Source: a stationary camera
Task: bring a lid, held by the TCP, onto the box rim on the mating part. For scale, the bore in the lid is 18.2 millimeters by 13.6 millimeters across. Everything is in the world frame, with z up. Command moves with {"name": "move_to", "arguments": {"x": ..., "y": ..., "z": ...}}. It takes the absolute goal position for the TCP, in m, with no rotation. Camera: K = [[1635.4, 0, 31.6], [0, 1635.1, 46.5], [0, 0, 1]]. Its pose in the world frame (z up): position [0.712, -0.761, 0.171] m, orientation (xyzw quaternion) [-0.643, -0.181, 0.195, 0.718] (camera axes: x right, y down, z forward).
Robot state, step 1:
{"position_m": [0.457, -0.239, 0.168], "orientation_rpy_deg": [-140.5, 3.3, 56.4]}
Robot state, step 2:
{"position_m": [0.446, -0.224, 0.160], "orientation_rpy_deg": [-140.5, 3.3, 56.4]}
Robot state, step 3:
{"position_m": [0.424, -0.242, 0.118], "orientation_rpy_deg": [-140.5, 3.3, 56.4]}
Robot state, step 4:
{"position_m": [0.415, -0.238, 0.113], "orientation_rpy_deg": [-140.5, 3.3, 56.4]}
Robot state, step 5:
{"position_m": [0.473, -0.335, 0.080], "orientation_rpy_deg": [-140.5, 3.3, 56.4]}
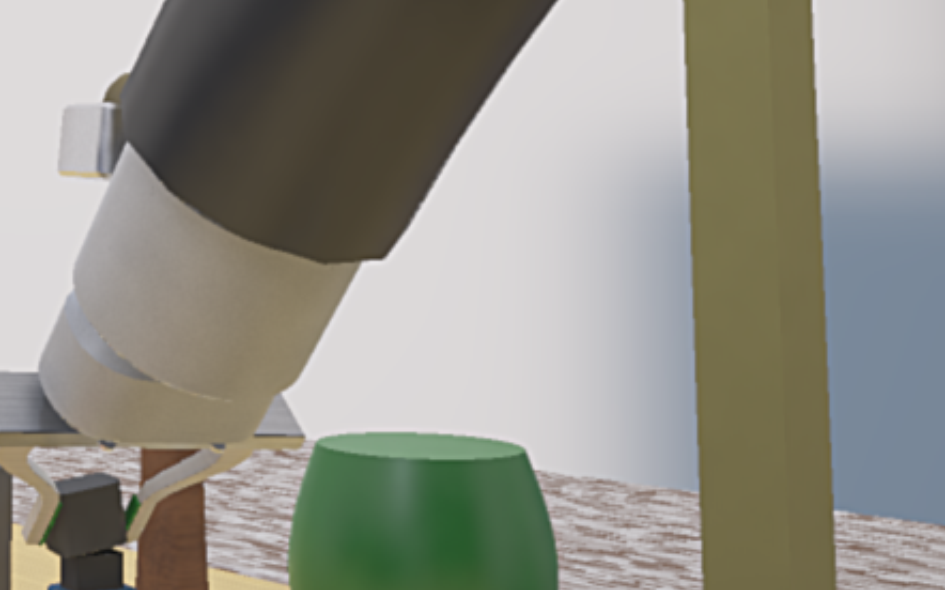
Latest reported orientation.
[-140.5, 3.3, 56.4]
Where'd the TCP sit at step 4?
[0.415, -0.238, 0.113]
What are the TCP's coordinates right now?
[0.473, -0.335, 0.080]
